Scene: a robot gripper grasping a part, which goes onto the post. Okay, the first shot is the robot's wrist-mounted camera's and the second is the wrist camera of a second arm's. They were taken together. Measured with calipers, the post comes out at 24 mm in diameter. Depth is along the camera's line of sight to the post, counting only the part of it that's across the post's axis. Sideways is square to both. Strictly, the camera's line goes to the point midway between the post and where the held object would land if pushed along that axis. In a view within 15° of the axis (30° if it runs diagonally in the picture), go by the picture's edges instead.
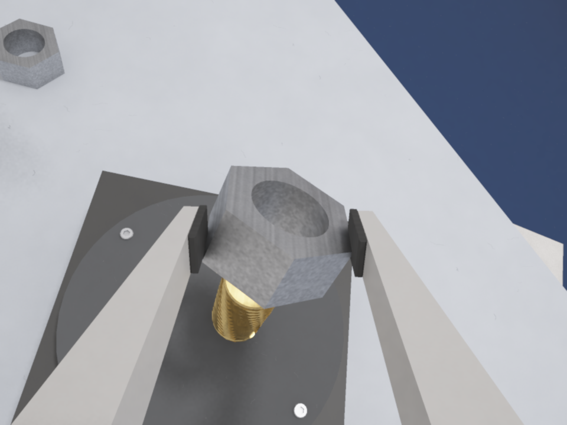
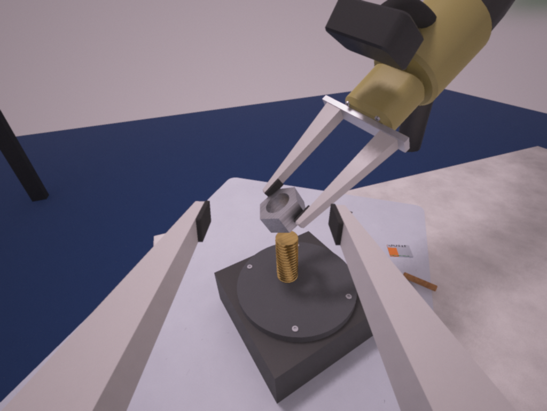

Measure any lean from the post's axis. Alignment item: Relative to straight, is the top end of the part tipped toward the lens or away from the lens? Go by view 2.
The top end is tipped 6° toward the lens.
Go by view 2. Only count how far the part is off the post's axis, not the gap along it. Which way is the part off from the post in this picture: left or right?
right
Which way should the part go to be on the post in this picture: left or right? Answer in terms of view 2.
left
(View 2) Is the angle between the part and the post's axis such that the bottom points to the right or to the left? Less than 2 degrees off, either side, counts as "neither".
right
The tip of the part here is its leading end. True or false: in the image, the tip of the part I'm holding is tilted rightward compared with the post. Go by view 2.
True
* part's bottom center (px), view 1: (264, 255)
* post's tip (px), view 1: (255, 277)
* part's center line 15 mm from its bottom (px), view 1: (283, 220)
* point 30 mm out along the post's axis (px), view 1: (270, 246)
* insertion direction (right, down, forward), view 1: [-0.21, 0.44, 0.87]
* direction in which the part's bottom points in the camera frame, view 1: [-0.40, 0.74, 0.54]
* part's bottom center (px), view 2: (287, 217)
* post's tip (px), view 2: (286, 236)
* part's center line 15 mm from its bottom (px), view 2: (280, 206)
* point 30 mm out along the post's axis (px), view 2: (286, 212)
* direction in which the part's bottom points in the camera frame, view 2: [0.50, 0.67, 0.55]
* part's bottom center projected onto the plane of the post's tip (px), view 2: (288, 236)
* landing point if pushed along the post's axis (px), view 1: (252, 280)
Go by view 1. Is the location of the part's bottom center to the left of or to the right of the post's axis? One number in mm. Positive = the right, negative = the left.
-0.6
